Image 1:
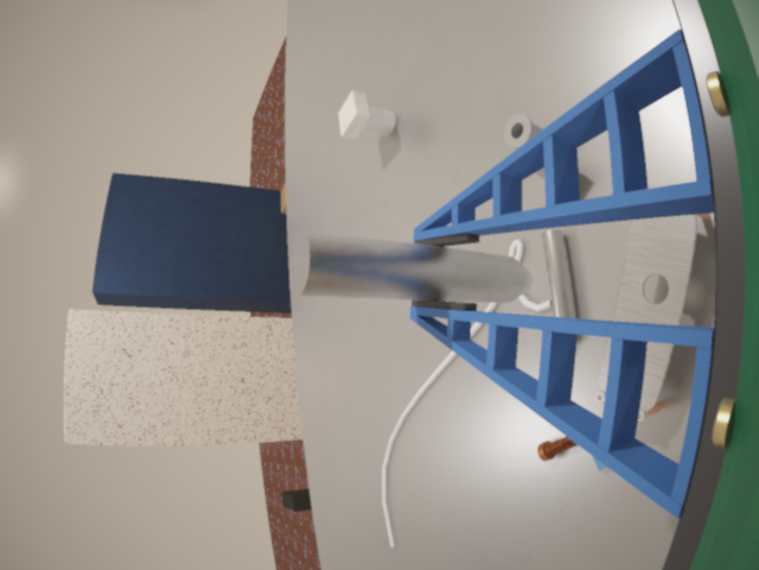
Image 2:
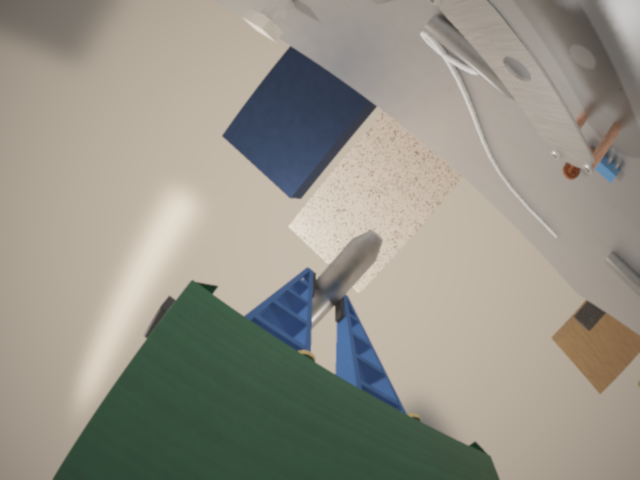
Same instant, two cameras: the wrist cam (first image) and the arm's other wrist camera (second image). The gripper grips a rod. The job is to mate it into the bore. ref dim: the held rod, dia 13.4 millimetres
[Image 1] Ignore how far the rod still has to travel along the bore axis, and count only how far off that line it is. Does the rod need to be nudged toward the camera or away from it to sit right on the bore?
Toward it

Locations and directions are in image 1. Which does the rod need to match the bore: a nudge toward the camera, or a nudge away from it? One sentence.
It needs a nudge toward the camera.

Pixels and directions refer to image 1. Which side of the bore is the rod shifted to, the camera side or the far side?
The far side, 5.0 mm.

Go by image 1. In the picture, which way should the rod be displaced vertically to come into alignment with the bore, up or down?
Up

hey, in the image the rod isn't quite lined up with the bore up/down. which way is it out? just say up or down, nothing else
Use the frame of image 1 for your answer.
down
